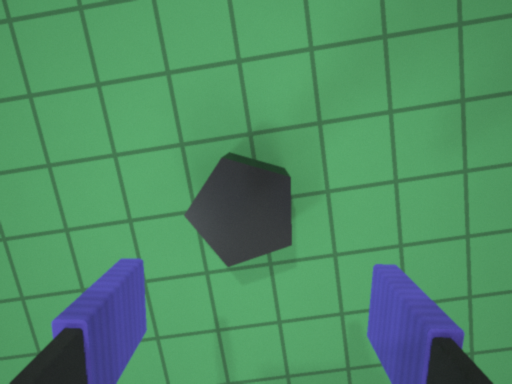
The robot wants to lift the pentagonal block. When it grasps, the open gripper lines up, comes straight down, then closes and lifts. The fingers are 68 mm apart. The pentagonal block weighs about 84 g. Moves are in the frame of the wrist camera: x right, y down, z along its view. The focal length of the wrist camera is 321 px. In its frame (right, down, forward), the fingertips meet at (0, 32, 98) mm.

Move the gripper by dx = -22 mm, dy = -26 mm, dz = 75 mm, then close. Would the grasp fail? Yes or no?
Yes

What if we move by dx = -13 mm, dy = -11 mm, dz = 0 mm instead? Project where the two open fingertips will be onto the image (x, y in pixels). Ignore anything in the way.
(102, 260) and (325, 265)

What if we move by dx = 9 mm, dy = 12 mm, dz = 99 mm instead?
(215, 263) and (327, 266)
